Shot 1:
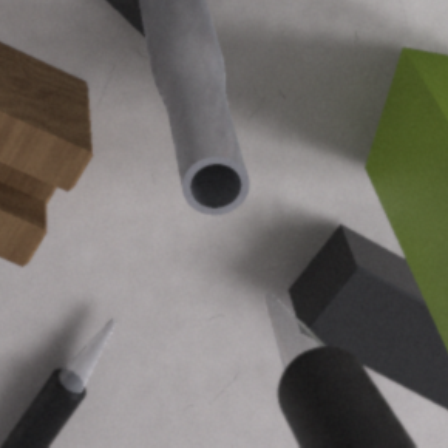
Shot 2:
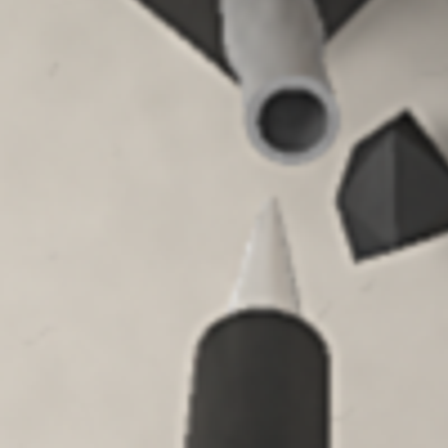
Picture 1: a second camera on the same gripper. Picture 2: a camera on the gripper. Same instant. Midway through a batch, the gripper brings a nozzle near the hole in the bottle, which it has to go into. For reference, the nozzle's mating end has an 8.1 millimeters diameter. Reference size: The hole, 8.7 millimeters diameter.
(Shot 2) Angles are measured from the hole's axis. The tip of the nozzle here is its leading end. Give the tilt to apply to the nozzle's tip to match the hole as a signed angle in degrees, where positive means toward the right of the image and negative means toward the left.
-6°
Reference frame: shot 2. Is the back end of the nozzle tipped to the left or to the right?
left
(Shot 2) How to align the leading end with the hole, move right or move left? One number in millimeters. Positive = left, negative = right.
-3.9
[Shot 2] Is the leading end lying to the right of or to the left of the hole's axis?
Left
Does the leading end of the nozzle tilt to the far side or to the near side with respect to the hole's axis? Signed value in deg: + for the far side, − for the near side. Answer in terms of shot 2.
-11
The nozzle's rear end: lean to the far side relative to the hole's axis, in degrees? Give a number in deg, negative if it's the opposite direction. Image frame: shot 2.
11
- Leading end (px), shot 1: [269, 298]
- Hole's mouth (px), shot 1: [215, 186]
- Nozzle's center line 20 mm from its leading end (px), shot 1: [309, 367]
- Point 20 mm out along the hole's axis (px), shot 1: [232, 257]
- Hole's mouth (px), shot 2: [292, 120]
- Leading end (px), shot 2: [270, 204]
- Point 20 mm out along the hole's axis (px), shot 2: [303, 171]
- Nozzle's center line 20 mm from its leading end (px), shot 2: [264, 321]
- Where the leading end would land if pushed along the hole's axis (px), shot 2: [259, 122]
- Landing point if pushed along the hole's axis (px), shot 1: [239, 186]
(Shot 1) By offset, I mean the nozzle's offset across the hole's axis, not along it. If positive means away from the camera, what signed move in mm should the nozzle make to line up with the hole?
-1.0 mm
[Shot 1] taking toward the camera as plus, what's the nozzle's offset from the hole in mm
-1.0 mm
